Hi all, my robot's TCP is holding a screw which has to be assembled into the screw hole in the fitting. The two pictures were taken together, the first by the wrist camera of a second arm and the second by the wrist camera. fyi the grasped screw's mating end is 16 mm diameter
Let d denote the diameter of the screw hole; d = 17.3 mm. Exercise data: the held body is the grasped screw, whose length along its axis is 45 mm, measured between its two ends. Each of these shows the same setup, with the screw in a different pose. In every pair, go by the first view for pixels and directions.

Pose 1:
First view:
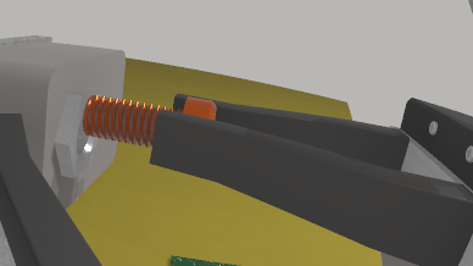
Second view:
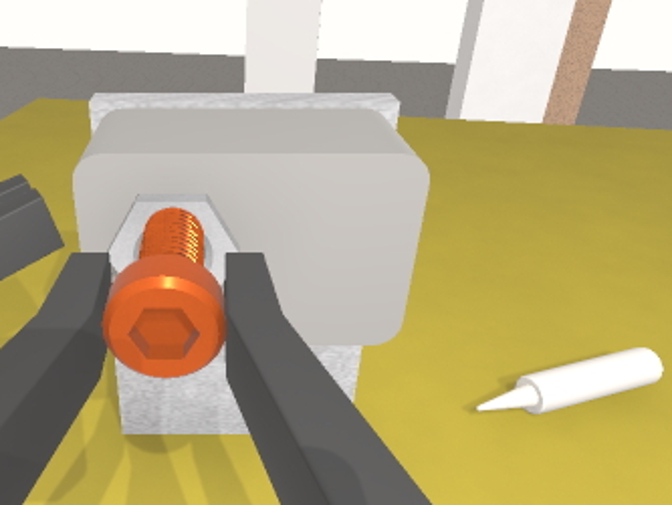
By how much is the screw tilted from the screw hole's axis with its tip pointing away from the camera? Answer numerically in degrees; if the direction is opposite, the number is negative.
-1

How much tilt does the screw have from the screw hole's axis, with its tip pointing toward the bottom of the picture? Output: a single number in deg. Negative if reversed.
0

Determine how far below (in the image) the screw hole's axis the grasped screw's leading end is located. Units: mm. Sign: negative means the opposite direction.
-6.6

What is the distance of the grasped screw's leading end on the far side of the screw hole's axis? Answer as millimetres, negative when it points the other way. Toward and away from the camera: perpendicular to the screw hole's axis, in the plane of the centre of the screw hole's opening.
-1.6

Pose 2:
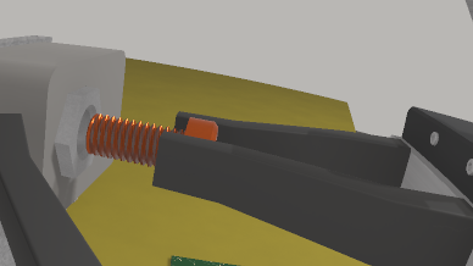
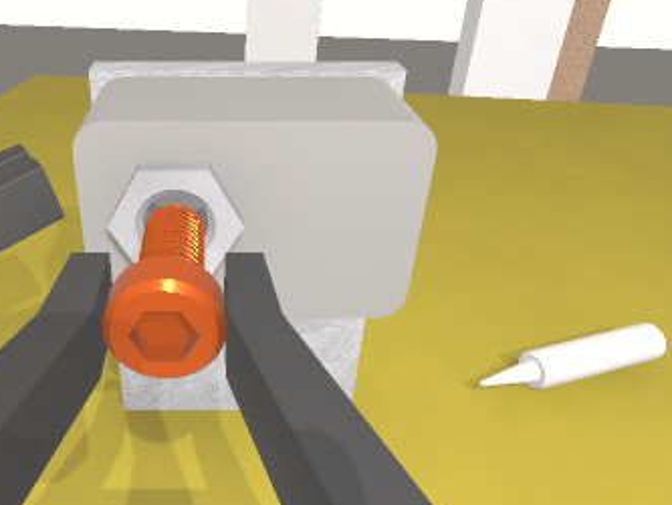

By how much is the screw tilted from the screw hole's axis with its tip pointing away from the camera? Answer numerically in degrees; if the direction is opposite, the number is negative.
0

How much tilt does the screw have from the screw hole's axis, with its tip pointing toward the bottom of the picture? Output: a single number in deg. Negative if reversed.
0

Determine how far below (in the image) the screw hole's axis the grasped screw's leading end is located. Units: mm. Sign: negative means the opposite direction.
0.0

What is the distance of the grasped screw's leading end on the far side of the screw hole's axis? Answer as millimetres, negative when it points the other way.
0.0
